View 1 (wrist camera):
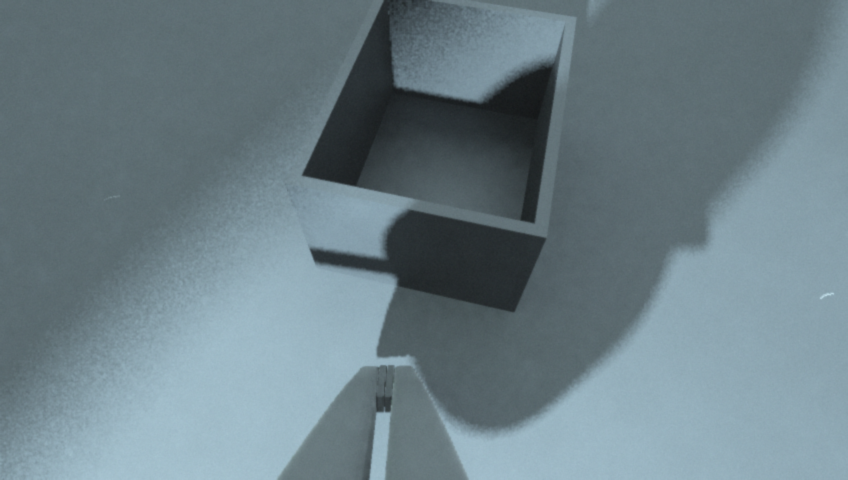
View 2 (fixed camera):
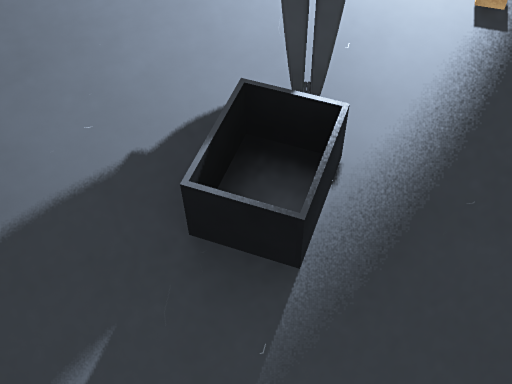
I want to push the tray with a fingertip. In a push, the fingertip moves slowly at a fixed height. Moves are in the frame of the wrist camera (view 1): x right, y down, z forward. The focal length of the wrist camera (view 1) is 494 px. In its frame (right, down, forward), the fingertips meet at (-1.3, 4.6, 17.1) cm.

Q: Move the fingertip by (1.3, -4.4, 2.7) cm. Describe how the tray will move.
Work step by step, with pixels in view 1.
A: The push goes from (387, 372) to (423, 243).
In view 1, it goes mostly up.
The center of mass is at (444, 153). Projected to the push's height, it's at (442, 174).
The push's line passes through the center of mass.
Pushing up, through the center of mass, slides it with almost no turn.
Answer: It slides along with almost no turn.

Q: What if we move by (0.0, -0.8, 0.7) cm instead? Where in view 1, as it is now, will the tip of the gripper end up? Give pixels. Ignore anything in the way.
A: (388, 346)

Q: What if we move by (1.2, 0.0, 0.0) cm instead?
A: (420, 372)

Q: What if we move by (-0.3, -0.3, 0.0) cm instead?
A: (378, 363)
